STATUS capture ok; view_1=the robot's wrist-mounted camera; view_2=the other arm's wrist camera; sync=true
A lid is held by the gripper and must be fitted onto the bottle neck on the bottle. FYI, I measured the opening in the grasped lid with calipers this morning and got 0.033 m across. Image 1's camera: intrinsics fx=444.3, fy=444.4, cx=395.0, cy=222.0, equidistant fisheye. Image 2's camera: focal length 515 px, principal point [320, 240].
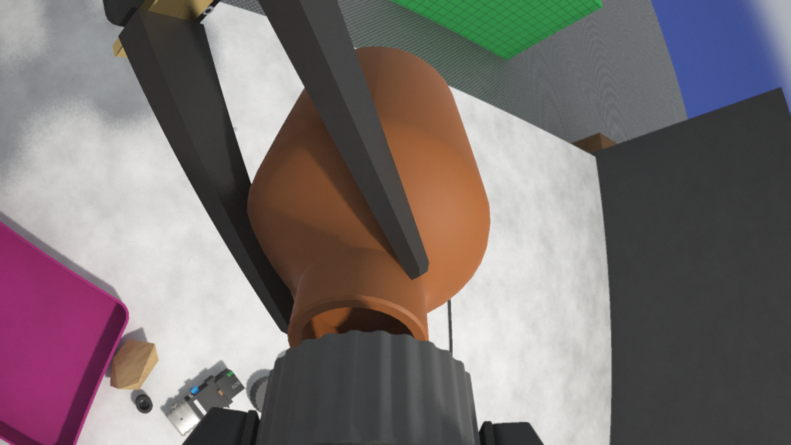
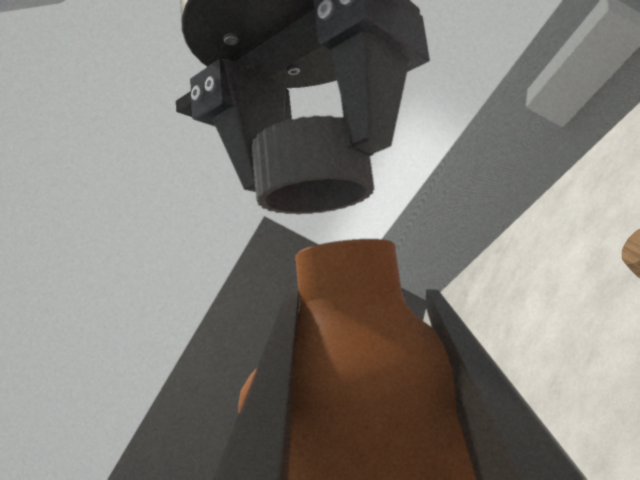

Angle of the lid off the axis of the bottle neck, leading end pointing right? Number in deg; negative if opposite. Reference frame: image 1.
-1

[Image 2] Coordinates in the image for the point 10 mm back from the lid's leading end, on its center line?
[312, 168]

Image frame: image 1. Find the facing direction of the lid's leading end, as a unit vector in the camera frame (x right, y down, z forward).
[-0.01, -0.59, 0.81]

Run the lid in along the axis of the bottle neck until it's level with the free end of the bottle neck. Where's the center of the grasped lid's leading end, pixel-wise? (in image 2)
[321, 249]

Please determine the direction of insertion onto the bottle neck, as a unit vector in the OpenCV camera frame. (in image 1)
[0.00, -0.58, 0.82]

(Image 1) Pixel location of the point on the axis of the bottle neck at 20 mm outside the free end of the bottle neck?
[351, 423]

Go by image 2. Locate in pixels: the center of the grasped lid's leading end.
[315, 197]

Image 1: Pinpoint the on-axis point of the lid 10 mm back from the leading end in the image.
[368, 440]

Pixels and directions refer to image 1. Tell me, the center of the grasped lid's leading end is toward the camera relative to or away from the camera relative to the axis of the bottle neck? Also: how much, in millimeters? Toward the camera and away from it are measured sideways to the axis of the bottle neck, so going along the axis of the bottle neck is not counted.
8 mm toward

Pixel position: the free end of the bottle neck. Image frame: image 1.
[357, 347]

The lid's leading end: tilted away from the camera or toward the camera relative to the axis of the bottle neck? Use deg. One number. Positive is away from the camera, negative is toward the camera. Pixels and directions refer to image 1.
-1

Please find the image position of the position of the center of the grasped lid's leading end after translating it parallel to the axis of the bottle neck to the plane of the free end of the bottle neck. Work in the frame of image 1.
[373, 325]

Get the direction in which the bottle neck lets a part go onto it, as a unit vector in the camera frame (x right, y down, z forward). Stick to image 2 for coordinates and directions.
[0.10, 0.97, -0.21]

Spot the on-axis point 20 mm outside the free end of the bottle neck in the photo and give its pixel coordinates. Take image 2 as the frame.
[338, 191]

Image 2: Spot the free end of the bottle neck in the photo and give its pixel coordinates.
[344, 249]

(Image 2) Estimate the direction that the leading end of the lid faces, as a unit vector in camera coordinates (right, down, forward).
[0.11, 0.97, -0.22]

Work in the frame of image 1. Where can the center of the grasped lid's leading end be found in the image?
[370, 394]
